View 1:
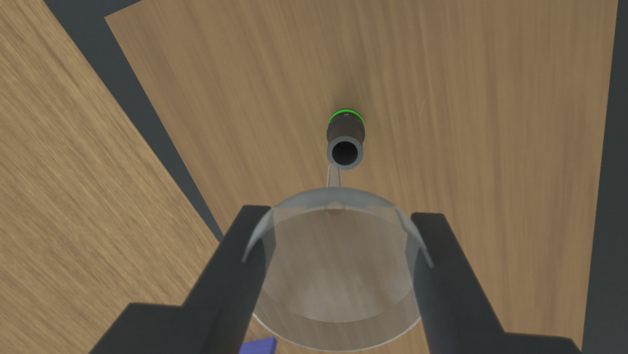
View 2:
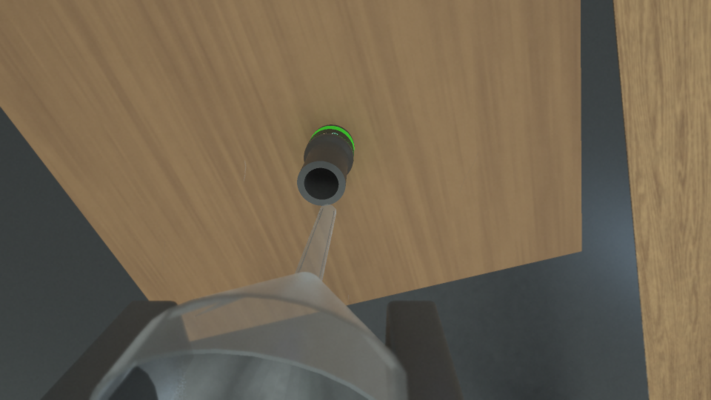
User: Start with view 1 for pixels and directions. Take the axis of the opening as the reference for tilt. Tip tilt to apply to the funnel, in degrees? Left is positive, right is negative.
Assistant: -3°
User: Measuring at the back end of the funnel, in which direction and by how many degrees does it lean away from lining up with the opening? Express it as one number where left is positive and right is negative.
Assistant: -3°
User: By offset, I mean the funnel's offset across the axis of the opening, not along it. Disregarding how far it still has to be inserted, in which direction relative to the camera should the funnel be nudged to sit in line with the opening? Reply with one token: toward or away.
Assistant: away
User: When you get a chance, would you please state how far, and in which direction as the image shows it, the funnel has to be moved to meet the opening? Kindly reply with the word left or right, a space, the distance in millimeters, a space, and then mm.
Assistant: right 5.6 mm
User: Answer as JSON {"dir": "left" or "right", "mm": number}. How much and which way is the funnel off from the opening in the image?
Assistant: {"dir": "left", "mm": 5.6}
